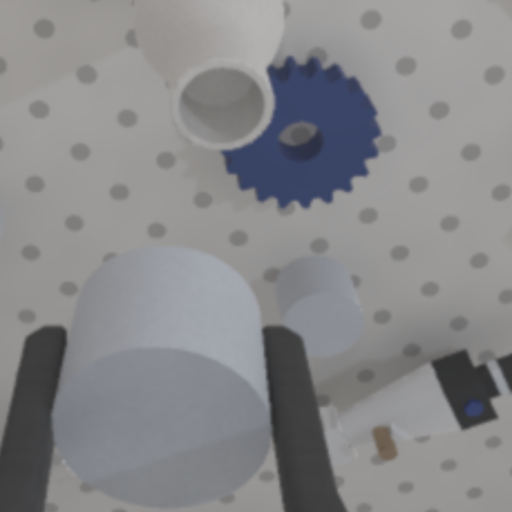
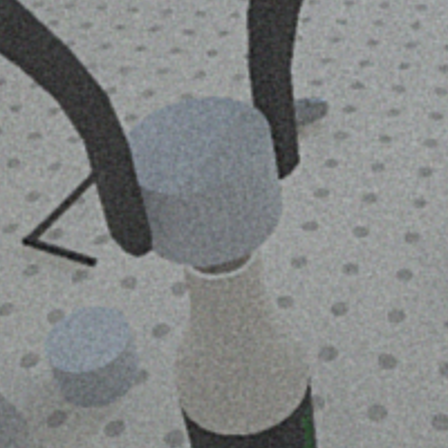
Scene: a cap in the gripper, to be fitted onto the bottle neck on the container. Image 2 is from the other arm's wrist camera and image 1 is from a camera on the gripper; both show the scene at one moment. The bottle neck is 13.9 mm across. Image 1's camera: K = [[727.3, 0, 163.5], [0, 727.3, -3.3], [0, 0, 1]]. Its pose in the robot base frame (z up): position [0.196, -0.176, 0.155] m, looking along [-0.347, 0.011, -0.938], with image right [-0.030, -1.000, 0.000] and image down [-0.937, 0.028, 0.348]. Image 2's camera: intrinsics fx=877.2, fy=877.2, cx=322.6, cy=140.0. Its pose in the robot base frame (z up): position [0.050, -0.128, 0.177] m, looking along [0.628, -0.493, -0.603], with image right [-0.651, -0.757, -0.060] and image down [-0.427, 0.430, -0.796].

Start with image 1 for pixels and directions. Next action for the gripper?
Swing the cap's rear end 2.8° right, pivoting on its leading end. Move the cap 8 mm right and 14 mm toward the camera. Then slide it straight on.

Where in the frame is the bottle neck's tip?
[221, 106]

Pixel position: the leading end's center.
[167, 319]

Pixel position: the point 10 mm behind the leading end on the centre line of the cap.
[162, 397]

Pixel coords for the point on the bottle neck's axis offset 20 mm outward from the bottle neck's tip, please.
[235, 197]

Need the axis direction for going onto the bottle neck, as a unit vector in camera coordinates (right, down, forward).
[0.00, -0.35, 0.94]

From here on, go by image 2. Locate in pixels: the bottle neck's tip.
[220, 251]

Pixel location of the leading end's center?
[212, 214]

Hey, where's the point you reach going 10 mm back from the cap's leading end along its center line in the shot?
[199, 162]

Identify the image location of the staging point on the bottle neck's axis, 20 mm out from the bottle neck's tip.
[204, 161]

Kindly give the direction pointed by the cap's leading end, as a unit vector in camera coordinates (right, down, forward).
[0.10, 0.77, 0.63]

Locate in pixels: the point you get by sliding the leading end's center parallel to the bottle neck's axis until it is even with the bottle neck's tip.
[231, 319]

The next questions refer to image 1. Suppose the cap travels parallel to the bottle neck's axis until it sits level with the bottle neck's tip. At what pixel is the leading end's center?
[166, 196]
